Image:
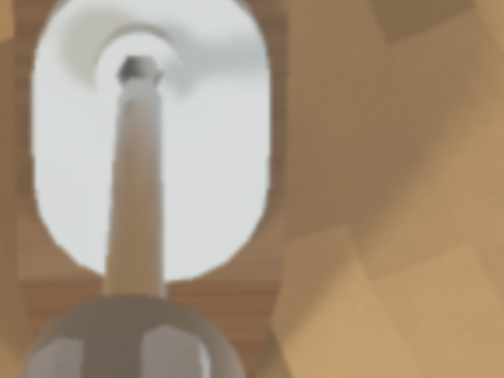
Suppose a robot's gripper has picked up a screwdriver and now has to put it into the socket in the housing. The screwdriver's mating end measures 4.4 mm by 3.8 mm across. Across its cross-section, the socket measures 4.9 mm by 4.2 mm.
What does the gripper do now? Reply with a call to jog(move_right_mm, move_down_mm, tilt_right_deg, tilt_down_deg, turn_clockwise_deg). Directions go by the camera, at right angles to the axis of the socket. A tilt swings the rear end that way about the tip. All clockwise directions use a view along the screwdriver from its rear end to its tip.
jog(-0.1, -0.1, 0, 0, 0)
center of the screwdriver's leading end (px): (139, 97)
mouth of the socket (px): (139, 75)
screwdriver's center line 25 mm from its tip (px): (138, 162)
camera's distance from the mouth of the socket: 21.1 cm
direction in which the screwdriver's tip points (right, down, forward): [0.01, -0.30, 0.96]
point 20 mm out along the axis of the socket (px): (139, 124)
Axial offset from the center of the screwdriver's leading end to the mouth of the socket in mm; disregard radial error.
Hard to tell when looking along the axis: roughly 1 to 23 mm. A side view would help.
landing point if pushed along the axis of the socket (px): (139, 76)
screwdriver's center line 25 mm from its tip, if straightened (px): (139, 164)
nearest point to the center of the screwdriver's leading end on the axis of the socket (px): (139, 96)
